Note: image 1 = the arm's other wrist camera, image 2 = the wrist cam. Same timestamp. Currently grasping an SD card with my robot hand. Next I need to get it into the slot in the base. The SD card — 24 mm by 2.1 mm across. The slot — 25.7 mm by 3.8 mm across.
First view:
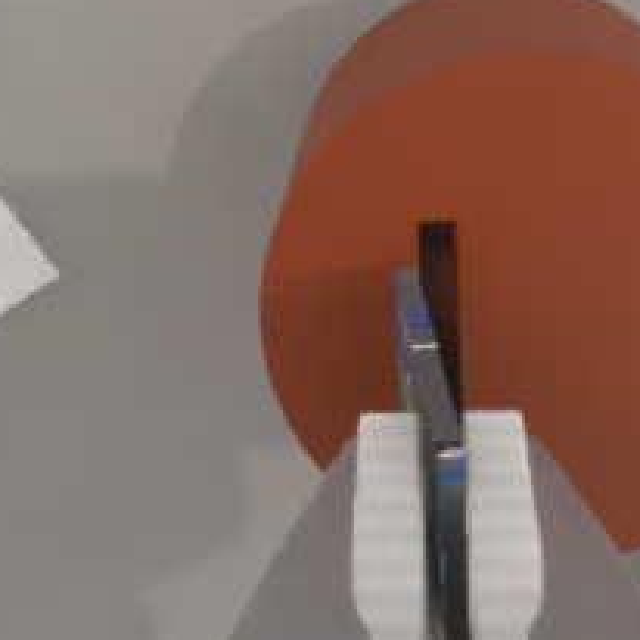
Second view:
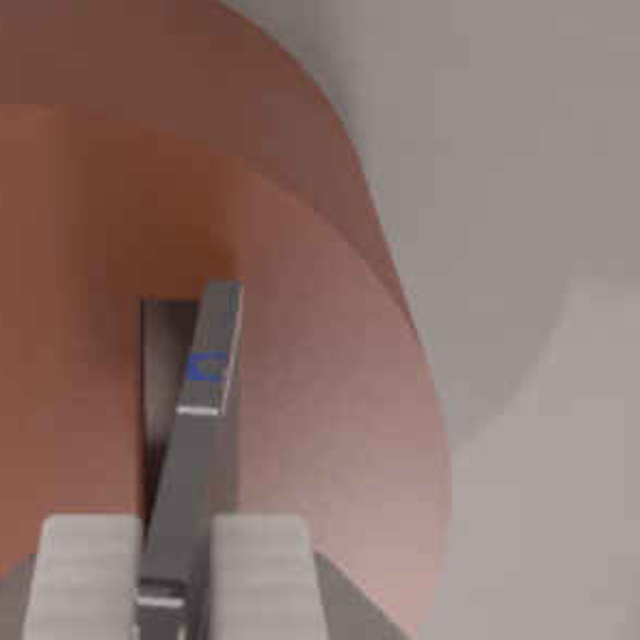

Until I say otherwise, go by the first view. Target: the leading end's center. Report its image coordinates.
(409, 377)
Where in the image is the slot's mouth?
(440, 342)
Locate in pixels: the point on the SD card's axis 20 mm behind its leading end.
(435, 499)
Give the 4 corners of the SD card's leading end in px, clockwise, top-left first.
(393, 267), (414, 266), (423, 483), (403, 484)
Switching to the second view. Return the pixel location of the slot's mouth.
(170, 481)
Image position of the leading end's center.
(222, 450)
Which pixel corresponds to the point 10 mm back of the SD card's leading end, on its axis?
(207, 541)
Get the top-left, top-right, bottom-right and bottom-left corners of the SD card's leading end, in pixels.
(207, 277), (241, 279), (236, 609), (205, 607)
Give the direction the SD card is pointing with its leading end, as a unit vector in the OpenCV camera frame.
[0.12, -0.32, 0.94]
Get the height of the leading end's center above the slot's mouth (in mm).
1.3
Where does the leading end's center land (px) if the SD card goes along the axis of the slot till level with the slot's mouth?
(222, 439)
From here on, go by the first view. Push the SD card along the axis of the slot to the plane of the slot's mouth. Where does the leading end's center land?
(409, 371)
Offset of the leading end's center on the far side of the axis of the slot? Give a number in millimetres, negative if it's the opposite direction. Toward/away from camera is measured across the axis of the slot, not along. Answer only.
3.2
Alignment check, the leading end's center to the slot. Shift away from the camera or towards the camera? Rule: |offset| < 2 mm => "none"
towards
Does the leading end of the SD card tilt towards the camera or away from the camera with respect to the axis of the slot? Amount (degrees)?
0 degrees
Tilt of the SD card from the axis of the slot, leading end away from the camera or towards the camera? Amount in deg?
0 degrees
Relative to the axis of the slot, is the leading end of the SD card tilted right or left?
left
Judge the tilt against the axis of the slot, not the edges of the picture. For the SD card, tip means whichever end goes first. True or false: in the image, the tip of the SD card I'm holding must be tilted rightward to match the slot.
True
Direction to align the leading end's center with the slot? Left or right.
right
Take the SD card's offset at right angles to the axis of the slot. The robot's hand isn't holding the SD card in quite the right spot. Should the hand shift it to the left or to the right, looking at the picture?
It should shift it to the right.
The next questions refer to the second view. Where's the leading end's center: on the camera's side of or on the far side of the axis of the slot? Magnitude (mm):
3.0 mm to the camera's side
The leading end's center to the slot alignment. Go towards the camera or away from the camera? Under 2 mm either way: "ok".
away
